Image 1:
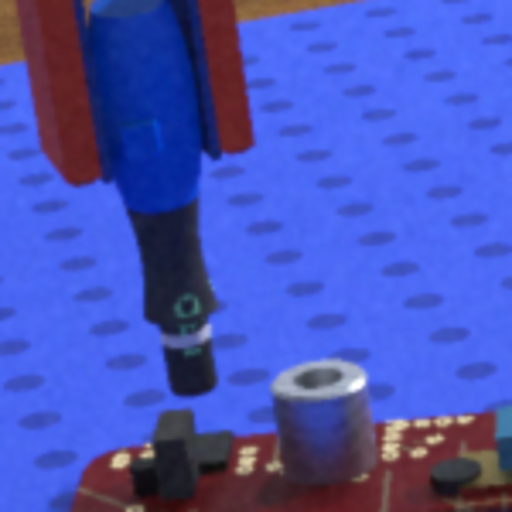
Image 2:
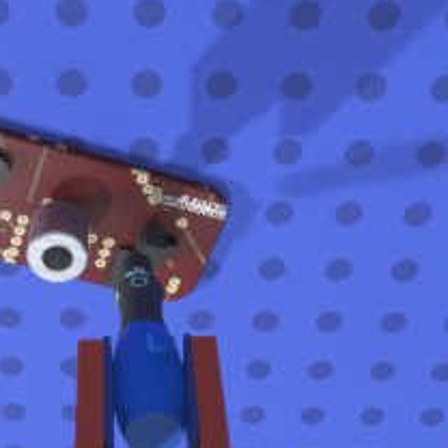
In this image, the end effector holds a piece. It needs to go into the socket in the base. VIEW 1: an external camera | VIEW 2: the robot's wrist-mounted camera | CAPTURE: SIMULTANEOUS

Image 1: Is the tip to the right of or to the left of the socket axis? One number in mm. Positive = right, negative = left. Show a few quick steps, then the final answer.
Tip at (194, 386), socket at (318, 378)
Gap along the axis ≈ 2.2 mm
Pushed straight in, it lands at (197, 405)
Its miss has a component of 123.6 px left
Scale that way ≈ 9.5 px/mm
Offset = 123.6 / 9.5 = 13.0 mm
Answer: -13.0

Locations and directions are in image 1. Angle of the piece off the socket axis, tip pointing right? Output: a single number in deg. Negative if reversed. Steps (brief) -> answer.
Tip at (194, 386)
30 mm back along its center line: (149, 127)
If it were straight, that would be at (152, 117)
The difference has a component of 4.2 px left
At about 9.93 px/mm, that's 4.2 / 9.93 = 0.4 mm
Its rear end leans asin(0.4 / 30) = 1° that way, so its tip points right
Answer: 1

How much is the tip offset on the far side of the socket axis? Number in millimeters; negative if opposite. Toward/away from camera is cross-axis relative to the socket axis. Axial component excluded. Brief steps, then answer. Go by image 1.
Image 1: tip at (194, 386), socket at (318, 378)
Image 2: tip at (136, 264), socket at (57, 258)
Let g be the gap along the axis, d the offset away from image 1's camera, and s the offset to the right in image 1
s ≈ -13.0 mm
In image 1 it looks 1.0 mm out along the axis: 0.92 g + 0.38 d + 0.01 s = 1.0
In image 2 it looks 0.2 mm out along the axis: 0.57 g + 0.82 d - 0.07 s = 0.2
Solving: g = 2.2 mm, d = -2.4 mm
Answer: -2.4

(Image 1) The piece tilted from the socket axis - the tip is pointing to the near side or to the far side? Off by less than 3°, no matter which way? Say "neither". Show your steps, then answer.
Tip at (194, 386)
30 mm back along its center line: (149, 127)
If it were straight, that would be at (152, 117)
The difference has a component of 7.7 px to the near side
At about 3.02 px/mm, that's 7.7 / 3.02 = 2.5 mm
Its rear end leans asin(2.5 / 30) = 5° that way, so its tip points to the far side
Answer: Far side
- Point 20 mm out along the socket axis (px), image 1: (293, 203)
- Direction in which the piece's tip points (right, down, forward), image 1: [0.09, 0.89, 0.44]
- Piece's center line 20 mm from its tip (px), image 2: (143, 332)
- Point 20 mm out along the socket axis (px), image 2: (52, 333)
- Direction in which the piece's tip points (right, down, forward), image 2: [-0.02, -0.51, 0.86]
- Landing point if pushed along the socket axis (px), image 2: (136, 257)

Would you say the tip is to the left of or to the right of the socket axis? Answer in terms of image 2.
Right

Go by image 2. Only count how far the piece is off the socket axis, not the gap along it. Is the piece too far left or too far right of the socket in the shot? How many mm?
Right, 13.2 mm
